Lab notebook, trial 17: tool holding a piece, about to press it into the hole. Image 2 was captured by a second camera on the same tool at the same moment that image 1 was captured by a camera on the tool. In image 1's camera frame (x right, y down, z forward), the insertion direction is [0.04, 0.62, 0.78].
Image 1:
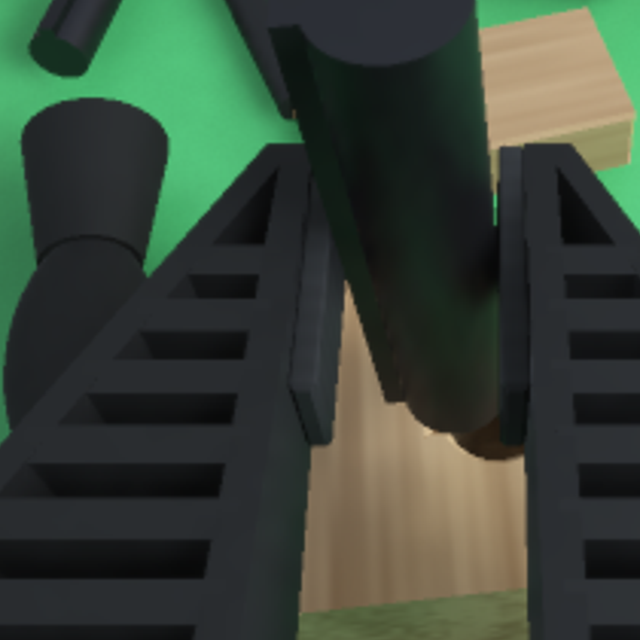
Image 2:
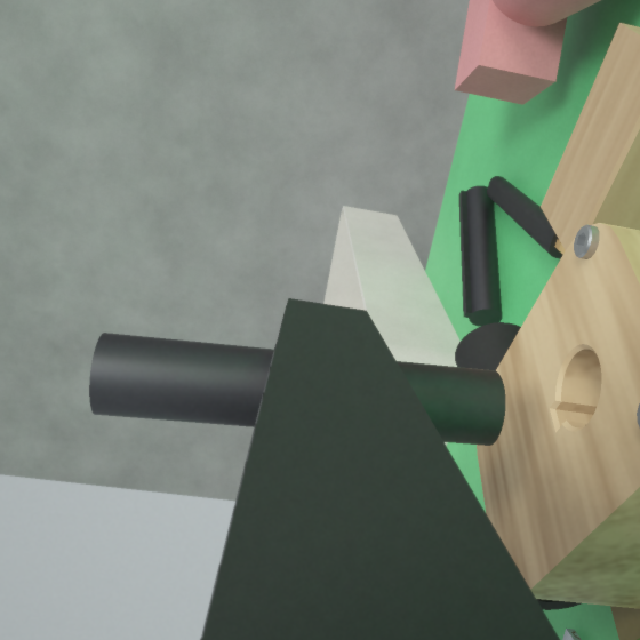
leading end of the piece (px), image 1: (456, 383)
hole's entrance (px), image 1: (496, 409)
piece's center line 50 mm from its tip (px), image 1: (400, 79)
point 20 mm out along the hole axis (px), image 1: (491, 323)
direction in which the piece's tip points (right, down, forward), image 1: [0.06, 0.59, 0.81]
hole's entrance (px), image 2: (577, 387)
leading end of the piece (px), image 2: (490, 407)
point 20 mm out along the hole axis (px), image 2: (454, 369)
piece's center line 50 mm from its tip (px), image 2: (158, 378)
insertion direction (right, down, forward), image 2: [0.98, 0.14, 0.13]
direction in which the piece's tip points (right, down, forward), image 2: [0.99, 0.10, 0.14]
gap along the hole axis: 13.0 mm
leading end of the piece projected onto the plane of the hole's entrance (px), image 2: (568, 418)
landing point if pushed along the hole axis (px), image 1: (462, 435)

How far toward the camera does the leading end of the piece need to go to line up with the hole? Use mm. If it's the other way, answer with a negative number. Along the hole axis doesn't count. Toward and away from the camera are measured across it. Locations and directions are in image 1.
-2.9

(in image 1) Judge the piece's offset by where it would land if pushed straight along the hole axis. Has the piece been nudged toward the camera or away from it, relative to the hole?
Toward it

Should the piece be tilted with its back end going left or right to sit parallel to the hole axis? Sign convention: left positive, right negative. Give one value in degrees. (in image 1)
-1

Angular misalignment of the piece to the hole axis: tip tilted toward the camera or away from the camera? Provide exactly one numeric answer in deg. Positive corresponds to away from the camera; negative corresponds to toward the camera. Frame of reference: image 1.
+2

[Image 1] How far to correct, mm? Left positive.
-4.3 mm

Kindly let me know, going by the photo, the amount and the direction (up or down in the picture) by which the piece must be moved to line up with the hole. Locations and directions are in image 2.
Up, 5.0 mm

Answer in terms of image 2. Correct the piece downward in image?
No
